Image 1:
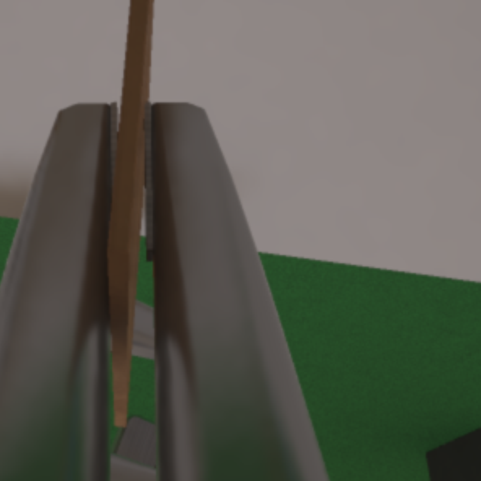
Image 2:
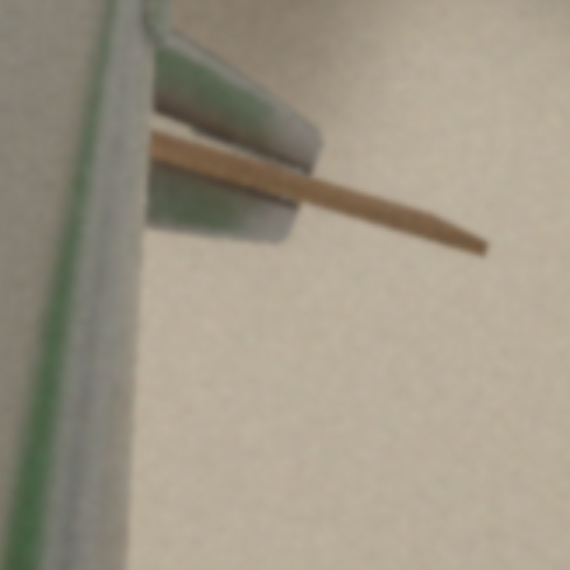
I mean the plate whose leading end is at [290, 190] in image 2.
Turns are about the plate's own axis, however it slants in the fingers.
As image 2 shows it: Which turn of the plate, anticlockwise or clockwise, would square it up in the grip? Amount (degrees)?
5° clockwise
